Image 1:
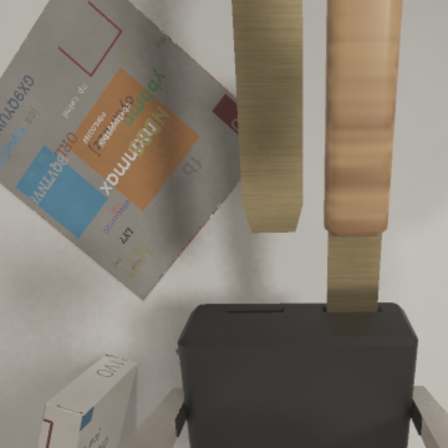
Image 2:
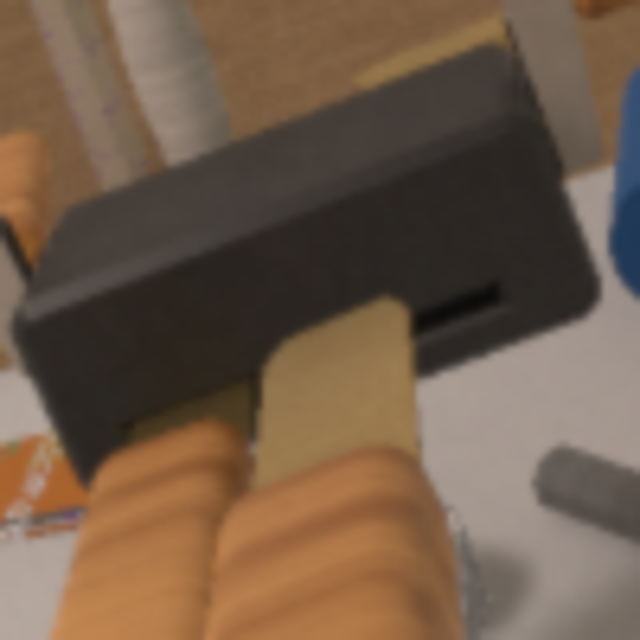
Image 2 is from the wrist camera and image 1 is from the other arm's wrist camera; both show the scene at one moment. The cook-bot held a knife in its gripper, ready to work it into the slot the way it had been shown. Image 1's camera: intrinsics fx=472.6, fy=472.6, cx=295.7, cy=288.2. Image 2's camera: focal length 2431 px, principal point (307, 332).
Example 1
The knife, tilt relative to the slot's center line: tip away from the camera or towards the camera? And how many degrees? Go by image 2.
0°
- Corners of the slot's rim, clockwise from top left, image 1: (226, 308), (281, 308), (280, 311), (225, 311)
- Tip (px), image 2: (336, 321)
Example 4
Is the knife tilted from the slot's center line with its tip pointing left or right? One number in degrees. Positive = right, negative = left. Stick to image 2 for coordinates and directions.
0
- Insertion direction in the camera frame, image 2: [0.01, -0.28, 0.96]
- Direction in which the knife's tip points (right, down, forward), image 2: [0.01, -0.28, 0.96]
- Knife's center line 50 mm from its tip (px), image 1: (268, 27)
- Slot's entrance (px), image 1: (253, 309)
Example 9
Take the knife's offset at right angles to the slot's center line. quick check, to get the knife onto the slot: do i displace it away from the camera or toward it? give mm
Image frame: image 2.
away from the camera, 9.3 mm
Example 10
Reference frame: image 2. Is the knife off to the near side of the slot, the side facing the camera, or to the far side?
near
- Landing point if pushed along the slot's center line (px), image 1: (276, 327)
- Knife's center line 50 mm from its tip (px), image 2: (336, 473)
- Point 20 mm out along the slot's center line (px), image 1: (250, 251)
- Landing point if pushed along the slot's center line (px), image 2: (337, 254)
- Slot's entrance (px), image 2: (433, 321)
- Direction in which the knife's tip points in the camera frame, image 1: [0.01, 0.92, 0.38]
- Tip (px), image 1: (273, 232)
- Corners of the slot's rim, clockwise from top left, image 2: (362, 338), (497, 286), (505, 305), (370, 356)
